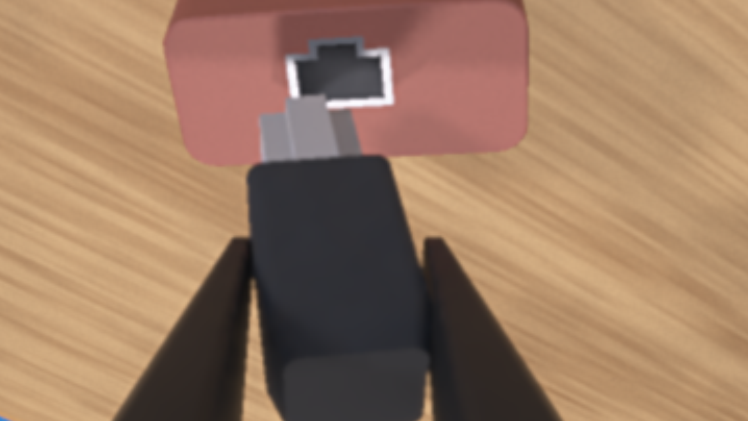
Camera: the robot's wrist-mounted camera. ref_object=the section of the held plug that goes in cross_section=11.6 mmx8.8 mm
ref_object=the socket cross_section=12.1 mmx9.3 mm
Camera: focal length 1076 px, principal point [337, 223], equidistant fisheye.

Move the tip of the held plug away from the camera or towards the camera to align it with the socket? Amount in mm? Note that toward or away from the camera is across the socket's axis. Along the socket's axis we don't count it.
0.4 mm away
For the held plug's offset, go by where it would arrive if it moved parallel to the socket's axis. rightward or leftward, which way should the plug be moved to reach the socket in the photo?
rightward
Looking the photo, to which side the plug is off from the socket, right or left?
Left
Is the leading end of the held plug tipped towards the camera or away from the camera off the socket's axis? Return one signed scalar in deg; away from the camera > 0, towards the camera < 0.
3
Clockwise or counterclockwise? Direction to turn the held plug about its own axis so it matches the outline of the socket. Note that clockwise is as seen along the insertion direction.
counterclockwise
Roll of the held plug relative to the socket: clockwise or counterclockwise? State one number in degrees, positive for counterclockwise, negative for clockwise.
-6
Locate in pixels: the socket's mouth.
[340, 79]
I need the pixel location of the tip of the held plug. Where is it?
[305, 131]
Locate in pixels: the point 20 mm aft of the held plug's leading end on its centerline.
[323, 228]
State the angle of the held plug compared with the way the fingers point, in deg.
10
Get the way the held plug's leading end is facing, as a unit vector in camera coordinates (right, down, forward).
[-0.13, -0.62, 0.78]
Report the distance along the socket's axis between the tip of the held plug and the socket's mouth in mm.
13.7 mm
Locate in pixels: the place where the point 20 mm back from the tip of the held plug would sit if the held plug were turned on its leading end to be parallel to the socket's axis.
[293, 233]
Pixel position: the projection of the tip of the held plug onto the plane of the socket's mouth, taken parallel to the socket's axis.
[311, 74]
